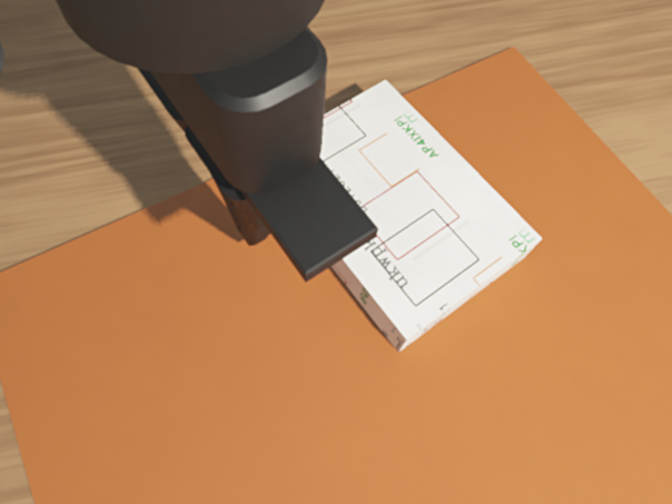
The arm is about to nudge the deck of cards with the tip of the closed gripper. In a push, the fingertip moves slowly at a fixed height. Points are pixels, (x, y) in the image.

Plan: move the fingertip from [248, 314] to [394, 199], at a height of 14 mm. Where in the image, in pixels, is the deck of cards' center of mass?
[391, 205]

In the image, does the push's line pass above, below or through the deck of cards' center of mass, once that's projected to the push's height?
Through it

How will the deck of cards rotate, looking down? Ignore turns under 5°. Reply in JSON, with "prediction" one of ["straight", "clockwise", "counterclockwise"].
{"prediction": "straight"}
